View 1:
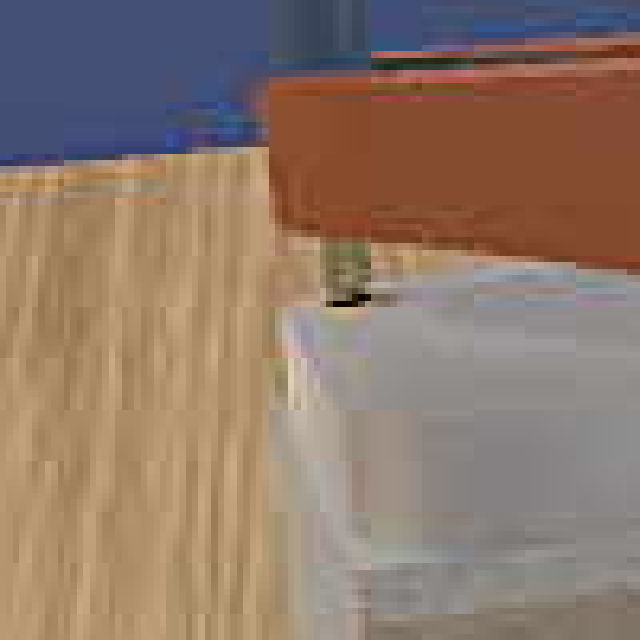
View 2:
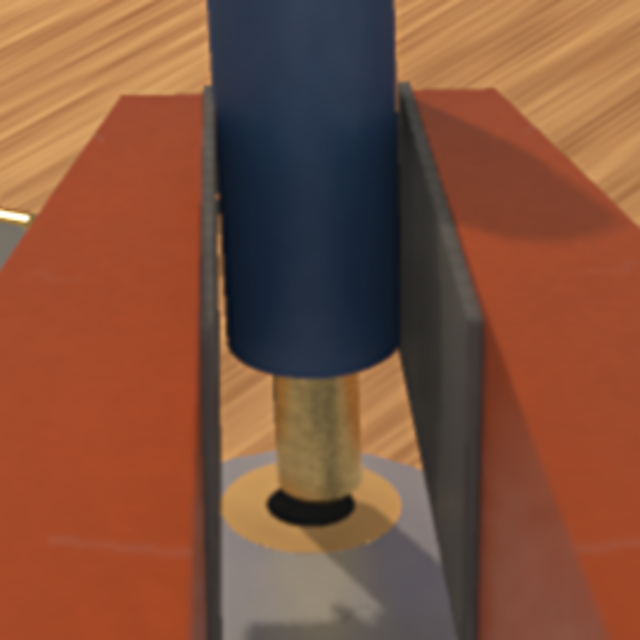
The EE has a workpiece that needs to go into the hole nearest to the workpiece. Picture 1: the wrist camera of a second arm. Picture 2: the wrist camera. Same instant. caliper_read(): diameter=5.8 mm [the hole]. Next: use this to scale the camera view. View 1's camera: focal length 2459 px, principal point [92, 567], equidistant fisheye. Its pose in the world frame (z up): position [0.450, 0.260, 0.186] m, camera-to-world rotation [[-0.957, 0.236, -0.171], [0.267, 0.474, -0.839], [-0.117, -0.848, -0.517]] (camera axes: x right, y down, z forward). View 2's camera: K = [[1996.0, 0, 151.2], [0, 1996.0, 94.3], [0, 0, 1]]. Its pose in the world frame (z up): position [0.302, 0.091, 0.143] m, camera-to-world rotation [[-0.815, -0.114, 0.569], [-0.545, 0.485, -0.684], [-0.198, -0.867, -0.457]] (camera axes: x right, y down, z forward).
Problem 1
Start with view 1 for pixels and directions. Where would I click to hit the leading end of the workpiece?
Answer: [349, 291]
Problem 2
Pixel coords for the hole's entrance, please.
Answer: [348, 301]
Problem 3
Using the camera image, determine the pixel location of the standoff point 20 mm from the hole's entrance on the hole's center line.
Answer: [329, 136]
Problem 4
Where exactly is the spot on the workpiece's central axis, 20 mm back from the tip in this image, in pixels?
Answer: [333, 126]
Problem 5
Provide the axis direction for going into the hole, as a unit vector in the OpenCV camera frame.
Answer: [0.13, 0.94, 0.32]
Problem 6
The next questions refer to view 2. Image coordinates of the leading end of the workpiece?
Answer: [320, 488]
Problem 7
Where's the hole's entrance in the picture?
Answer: [310, 504]
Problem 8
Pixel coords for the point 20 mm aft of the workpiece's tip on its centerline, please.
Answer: [308, 204]
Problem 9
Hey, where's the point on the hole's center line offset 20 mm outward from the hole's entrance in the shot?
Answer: [304, 218]
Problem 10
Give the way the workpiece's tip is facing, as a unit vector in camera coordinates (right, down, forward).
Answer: [0.06, 0.93, 0.35]
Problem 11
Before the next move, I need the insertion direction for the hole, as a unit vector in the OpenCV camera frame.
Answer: [0.04, 0.95, 0.32]
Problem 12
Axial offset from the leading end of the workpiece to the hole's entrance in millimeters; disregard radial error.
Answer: 1 mm
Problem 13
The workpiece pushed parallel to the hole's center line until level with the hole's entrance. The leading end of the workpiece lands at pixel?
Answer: [320, 503]
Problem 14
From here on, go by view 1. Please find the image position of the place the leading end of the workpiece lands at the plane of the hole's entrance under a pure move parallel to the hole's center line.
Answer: [350, 300]
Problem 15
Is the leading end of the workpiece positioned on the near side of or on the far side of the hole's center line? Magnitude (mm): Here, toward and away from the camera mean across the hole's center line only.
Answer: 1 mm to the far side
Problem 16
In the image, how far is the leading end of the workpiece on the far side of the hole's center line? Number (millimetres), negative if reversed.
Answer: 1
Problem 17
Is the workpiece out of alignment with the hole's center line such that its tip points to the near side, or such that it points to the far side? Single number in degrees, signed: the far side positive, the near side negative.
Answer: 2
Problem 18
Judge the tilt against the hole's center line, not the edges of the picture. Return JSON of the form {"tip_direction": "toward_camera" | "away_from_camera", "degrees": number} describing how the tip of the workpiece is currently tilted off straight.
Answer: {"tip_direction": "away_from_camera", "degrees": 2}
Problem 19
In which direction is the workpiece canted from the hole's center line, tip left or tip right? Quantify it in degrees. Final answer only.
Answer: 1° left
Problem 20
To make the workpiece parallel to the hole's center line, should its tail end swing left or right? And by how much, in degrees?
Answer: 1° left
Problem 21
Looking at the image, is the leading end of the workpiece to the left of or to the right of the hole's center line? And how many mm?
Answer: 0 mm
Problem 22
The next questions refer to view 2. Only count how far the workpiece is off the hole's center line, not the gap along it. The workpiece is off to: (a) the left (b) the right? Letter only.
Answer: b
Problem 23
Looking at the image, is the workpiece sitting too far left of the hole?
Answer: No
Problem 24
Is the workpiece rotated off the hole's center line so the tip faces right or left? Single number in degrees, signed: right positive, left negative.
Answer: 1
